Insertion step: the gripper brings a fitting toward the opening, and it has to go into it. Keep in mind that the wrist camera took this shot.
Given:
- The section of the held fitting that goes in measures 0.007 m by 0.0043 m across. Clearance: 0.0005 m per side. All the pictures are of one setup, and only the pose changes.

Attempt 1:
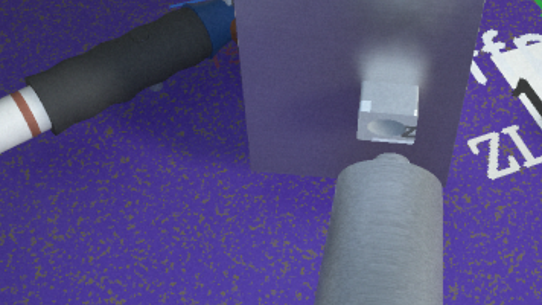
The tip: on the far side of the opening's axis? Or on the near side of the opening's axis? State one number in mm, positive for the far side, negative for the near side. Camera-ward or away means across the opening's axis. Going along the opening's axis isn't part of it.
-2.5
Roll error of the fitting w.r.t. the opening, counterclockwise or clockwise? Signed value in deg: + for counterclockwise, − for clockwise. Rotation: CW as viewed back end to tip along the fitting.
0
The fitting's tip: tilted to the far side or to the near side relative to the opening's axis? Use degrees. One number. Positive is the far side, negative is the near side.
15
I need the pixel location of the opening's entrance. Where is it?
[386, 127]

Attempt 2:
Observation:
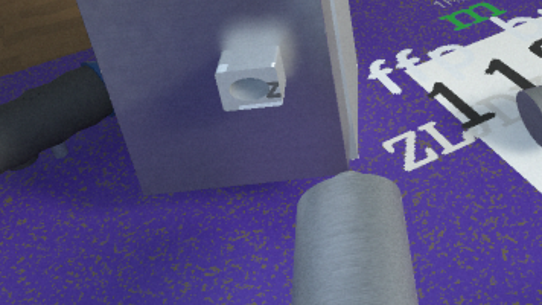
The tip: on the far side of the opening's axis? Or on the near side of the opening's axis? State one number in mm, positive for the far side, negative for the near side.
11.1
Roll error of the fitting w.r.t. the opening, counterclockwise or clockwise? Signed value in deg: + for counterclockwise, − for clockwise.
3
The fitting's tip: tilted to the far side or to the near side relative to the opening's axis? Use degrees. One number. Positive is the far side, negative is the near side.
7
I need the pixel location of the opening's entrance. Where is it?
[249, 89]

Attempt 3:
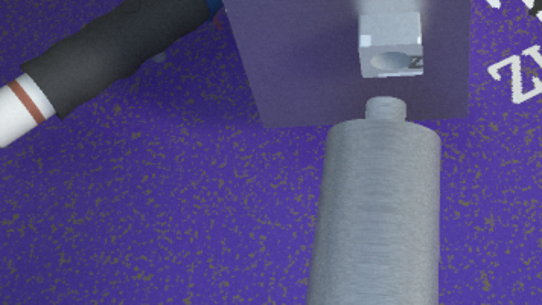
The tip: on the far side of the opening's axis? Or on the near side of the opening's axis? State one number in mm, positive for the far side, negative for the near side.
-2.3
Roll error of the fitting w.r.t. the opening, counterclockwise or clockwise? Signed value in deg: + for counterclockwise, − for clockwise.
-5
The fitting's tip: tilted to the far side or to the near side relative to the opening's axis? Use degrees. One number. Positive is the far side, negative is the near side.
-3
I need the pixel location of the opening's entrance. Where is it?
[391, 61]

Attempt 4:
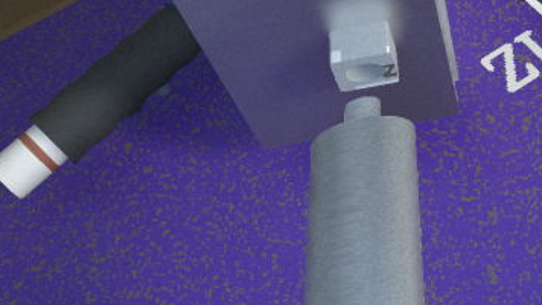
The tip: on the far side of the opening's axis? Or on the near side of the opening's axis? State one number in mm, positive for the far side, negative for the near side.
-5.1
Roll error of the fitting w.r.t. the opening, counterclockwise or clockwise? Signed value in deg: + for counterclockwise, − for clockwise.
19
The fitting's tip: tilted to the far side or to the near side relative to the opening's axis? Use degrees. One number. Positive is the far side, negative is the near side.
-2
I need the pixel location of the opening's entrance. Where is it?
[365, 72]
